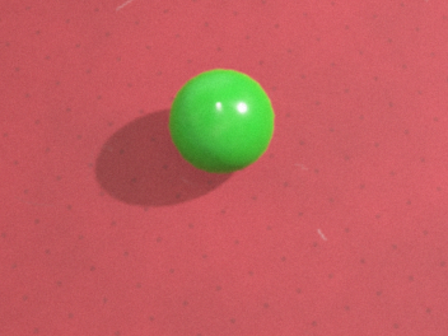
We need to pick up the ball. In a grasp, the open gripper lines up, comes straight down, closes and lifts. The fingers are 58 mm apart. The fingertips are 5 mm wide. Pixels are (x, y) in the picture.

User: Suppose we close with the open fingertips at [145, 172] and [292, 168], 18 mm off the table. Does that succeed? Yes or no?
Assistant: No
